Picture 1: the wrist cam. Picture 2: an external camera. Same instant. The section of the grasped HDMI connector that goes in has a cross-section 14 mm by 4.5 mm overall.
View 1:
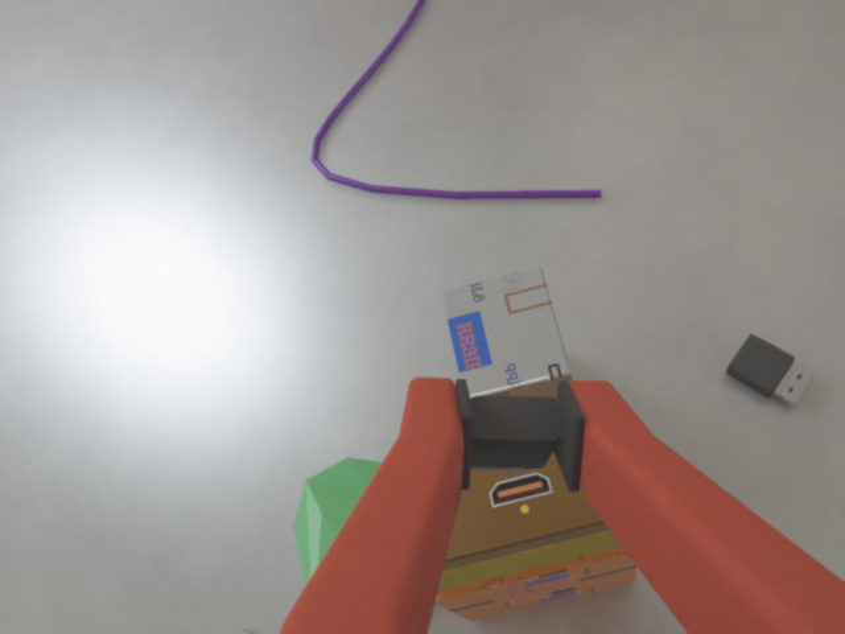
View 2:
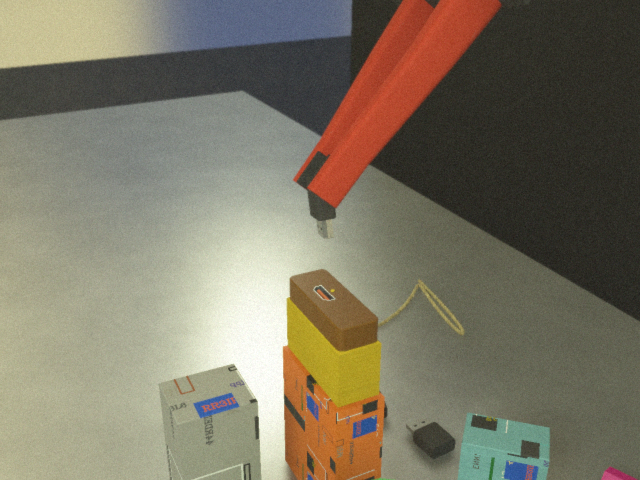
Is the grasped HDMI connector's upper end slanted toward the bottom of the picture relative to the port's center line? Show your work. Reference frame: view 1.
Lower end at (498, 461)
20 mm back along its center line: (509, 430)
If it were straight, that would be at (485, 436)
The difference has a component of 5.8 px toward the top of the picture
At about 4.98 px/mm, that's 5.8 / 4.98 = 1.2 mm
Its upper end leans asin(1.2 / 20) = 3° that way, so its lower end points toward the bottom of the picture
Final answer: no
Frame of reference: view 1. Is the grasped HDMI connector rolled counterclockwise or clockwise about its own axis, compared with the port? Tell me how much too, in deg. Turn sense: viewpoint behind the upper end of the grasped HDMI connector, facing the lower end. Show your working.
Across its lower end, its midline runs from (465, 460) to (530, 461)
Matched to the port, that would run from (466, 467) to (529, 455)
So it's rolled about 12° clockwise
Final answer: 12° clockwise
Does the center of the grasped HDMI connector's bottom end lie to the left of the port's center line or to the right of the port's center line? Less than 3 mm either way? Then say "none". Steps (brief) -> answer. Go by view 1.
Lower end at (498, 461), port at (519, 488)
Gap along the axis ≈ 31.7 mm
Pushed straight in, it lands at (514, 491)
Its miss has a component of 5.5 px left
Scale that way ≈ 4.02 px/mm
Offset = 5.5 / 4.02 = 1.4 mm
Final answer: none
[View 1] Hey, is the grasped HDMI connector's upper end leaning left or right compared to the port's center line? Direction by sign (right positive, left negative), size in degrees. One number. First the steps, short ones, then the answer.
Lower end at (498, 461)
20 mm back along its center line: (509, 430)
If it were straight, that would be at (485, 436)
The difference has a component of 24.4 px right
At about 5.09 px/mm, that's 24.4 / 5.09 = 4.8 mm
Its upper end leans asin(4.8 / 20) = 14° that way, so its lower end points left
Final answer: 14
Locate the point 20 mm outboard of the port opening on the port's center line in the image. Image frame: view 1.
(510, 470)
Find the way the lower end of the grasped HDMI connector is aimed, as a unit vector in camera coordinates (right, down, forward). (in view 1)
[-0.03, 0.45, 0.89]
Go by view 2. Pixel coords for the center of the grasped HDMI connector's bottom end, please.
(325, 235)
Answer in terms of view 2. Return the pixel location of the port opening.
(323, 293)
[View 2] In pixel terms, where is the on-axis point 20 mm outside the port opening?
(323, 256)
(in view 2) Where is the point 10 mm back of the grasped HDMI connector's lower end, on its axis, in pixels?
(322, 214)
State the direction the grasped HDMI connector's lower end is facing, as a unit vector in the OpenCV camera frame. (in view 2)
[0.12, 0.97, 0.22]
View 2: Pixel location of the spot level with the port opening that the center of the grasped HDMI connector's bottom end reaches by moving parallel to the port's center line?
(325, 294)
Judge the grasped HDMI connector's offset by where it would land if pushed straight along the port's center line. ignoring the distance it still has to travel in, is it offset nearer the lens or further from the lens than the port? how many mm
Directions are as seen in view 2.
nearer the lens, 1.2 mm
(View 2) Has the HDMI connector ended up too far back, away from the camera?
No
